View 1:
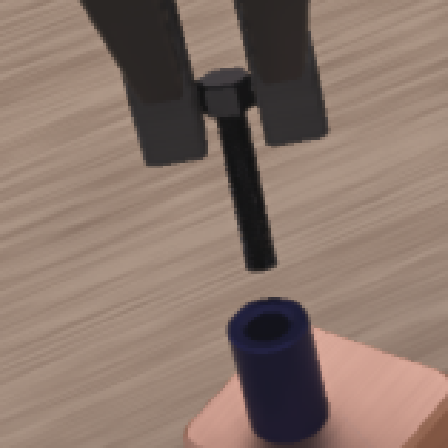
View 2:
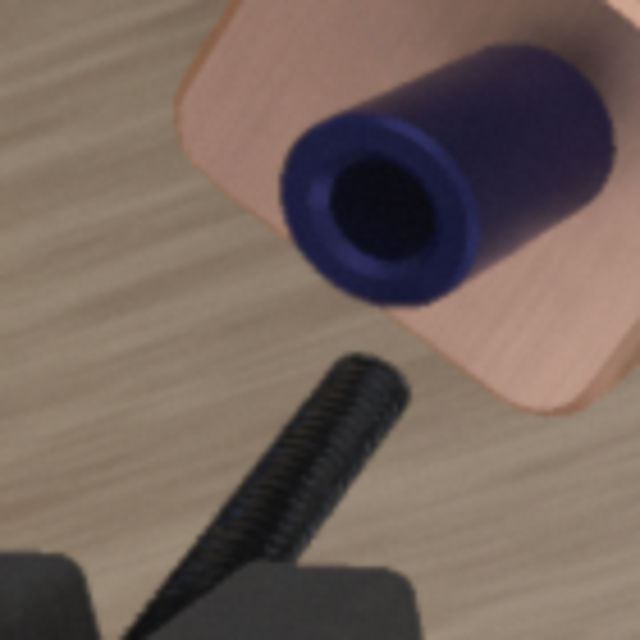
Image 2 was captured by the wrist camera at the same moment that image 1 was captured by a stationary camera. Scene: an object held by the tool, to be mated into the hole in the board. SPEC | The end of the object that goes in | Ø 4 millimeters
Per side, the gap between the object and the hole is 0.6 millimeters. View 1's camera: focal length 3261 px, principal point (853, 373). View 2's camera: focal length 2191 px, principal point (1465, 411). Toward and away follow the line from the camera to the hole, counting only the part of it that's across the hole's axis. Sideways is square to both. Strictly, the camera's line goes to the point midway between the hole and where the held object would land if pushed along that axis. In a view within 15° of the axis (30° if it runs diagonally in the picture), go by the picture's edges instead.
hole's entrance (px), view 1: (267, 322)
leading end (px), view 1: (261, 266)
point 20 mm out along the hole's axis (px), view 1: (237, 196)
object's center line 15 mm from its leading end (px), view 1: (238, 152)
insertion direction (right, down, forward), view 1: [0.05, 0.72, 0.69]
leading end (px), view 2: (373, 382)
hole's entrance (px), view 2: (375, 214)
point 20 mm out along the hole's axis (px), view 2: (107, 359)
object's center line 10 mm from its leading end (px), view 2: (270, 520)
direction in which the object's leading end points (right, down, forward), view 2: [0.08, -0.63, 0.77]
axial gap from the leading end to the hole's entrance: 2.2 mm
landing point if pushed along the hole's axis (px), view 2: (396, 366)
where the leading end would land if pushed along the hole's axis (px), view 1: (265, 279)
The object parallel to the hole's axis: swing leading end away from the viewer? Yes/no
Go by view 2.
yes
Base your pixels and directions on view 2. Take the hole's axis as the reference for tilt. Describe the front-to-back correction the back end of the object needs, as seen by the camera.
Leaning toward the camera
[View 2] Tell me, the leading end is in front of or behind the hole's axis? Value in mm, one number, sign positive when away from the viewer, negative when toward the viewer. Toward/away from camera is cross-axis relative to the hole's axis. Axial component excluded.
+4.3
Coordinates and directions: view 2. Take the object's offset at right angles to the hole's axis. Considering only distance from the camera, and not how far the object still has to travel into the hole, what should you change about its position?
Move it closer to the camera
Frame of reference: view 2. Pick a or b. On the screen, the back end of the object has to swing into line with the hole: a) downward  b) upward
b
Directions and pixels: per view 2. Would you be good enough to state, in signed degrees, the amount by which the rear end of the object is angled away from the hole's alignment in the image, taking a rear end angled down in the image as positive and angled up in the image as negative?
+15°
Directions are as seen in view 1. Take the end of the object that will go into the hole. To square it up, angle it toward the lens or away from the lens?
Away from the lens
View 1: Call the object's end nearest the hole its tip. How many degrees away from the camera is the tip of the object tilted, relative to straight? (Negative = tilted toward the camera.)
-18°
